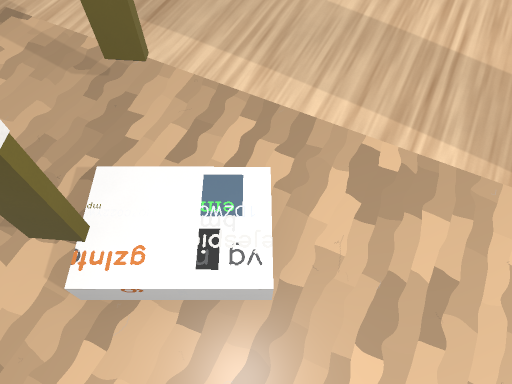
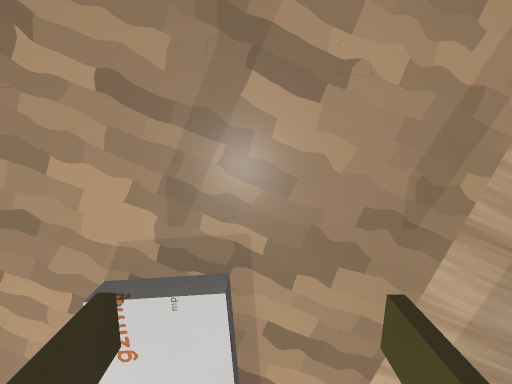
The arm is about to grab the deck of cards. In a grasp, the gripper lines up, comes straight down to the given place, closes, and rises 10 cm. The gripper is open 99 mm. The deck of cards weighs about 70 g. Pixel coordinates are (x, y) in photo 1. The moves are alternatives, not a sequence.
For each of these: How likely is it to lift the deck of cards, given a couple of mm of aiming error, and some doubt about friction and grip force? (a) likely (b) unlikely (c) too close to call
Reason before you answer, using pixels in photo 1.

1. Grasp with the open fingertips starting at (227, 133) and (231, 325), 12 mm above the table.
Way in: clear.
The fingers overlap it by 5 mm from their tips.
Width at the pads: 60 mm
Once gripped, the pads press on it head-on.
Weight: about 70 g
Center of mass: (180, 230), 23 mm horizontally from the middle of where it's gripped
The pads can hold that.
Answer: a

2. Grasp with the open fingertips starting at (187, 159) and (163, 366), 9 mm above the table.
Way in: clear.
The fingers overlap it by 8 mm from their tips.
Width at the pads: 60 mm
Once gripped, the pads press on it head-on.
Weight: about 70 g
Center of mass: (180, 230), 1 mm horizontally from the middle of where it's gripped
The pads can hold that.
Answer: a

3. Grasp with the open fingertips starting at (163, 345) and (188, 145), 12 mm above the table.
Way in: clear.
The fingers overlap it by 5 mm from their tips.
Width at the pads: 60 mm
Once gripped, the pads press on it head-on.
Weight: about 70 g
Center of mass: (180, 230), 0 mm horizontally from the middle of where it's gripped
The pads can hold that.
Answer: a
